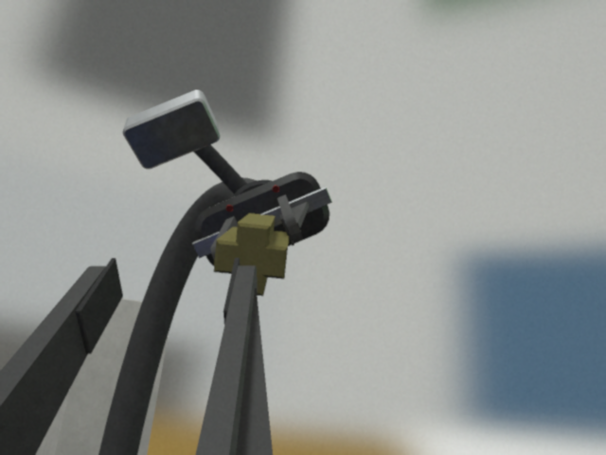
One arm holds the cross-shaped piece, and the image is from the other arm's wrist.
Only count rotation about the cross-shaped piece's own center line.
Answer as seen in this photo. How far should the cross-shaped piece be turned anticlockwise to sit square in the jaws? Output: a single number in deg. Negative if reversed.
29
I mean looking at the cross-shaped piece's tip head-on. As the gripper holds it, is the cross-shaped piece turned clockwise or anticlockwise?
clockwise
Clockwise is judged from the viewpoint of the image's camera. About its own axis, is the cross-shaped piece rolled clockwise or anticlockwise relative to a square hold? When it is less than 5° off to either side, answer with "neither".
clockwise
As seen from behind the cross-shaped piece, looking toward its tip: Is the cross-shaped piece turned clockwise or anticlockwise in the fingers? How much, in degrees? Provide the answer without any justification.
29° anticlockwise
